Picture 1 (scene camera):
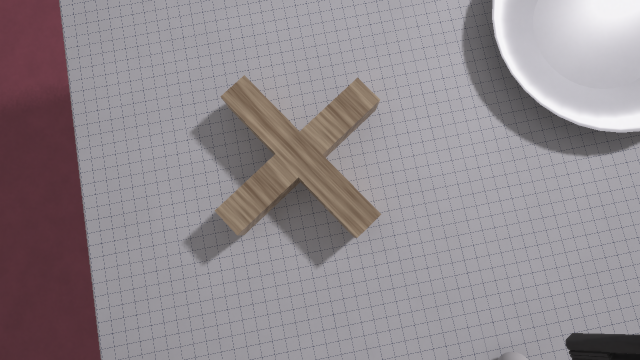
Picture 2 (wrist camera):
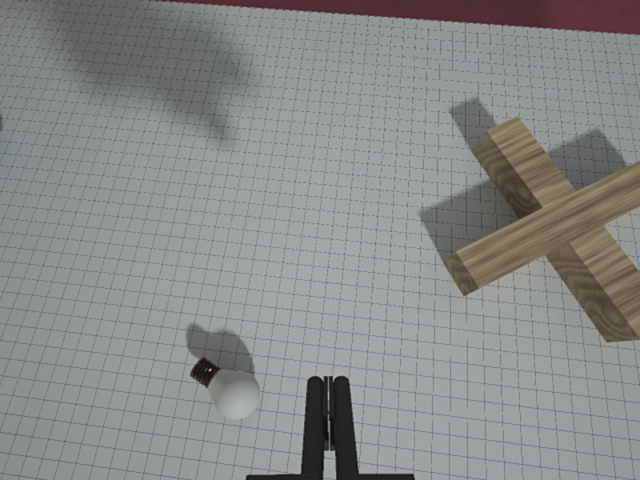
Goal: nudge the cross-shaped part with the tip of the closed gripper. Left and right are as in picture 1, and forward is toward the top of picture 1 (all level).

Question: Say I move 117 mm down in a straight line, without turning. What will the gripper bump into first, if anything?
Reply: Nothing
